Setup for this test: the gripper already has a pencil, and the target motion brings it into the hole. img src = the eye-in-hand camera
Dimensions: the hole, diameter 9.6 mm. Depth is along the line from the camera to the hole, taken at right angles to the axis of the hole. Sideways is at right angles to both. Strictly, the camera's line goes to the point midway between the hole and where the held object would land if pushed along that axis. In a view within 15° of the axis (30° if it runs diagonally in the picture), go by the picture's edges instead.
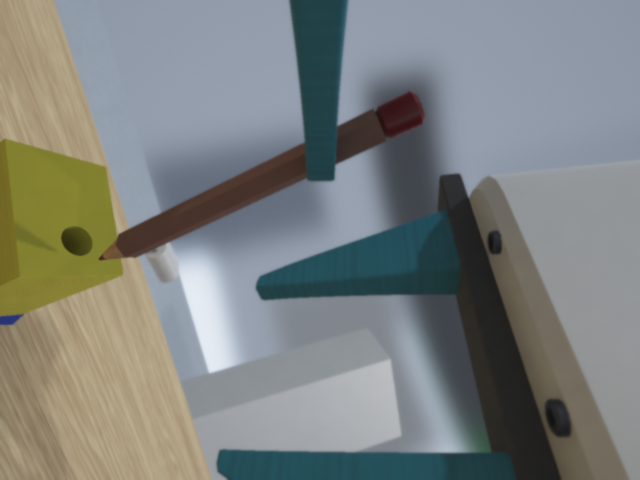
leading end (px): (99, 259)
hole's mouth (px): (77, 240)
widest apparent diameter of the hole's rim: 34 px
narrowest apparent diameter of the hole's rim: 27 px
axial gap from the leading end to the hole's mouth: 0.54 cm
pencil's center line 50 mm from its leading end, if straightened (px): (232, 202)
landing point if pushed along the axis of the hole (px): (87, 264)

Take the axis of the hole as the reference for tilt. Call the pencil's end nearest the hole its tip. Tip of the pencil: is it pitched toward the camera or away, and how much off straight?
Toward, 6.8°

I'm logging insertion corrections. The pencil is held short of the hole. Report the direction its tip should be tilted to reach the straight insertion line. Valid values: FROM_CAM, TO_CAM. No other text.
FROM_CAM

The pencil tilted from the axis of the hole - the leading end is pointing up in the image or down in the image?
down
